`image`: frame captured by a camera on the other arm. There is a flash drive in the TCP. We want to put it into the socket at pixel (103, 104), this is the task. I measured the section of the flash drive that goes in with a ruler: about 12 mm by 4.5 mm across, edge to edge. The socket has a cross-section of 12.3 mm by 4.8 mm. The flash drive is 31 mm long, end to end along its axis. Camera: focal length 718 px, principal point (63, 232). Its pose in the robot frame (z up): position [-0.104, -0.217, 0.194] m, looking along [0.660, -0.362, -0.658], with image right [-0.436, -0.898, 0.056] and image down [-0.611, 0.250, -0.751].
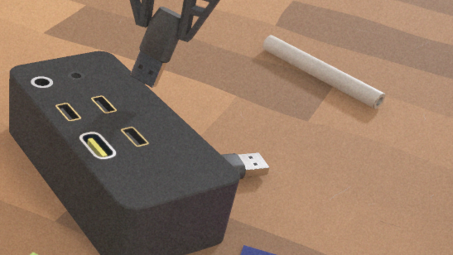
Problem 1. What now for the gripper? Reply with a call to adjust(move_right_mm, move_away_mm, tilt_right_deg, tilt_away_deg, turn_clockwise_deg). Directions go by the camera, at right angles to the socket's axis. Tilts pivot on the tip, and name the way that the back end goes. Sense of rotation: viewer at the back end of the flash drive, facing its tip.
adjust(-15.6, -9.5, -15, -10, 29)
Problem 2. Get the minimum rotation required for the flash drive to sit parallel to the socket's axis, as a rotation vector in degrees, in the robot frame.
[-17, 0, 0]
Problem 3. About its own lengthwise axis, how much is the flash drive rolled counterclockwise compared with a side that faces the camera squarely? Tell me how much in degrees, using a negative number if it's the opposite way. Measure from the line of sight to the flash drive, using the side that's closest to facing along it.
-20
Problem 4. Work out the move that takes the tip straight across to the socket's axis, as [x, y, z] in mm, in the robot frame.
[0.5, 18.2, 0.0]
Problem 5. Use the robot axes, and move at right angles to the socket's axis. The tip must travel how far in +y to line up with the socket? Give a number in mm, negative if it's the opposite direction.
18
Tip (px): (143, 80)
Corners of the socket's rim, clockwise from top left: (92, 98), (102, 96), (115, 110), (105, 112)
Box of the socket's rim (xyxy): [92, 96, 115, 112]
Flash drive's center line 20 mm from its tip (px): (161, 38)
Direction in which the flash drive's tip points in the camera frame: [-0.32, 0.79, 0.52]
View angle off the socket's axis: 59°
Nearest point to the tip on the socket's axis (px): (105, 87)
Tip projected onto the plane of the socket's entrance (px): (140, 97)
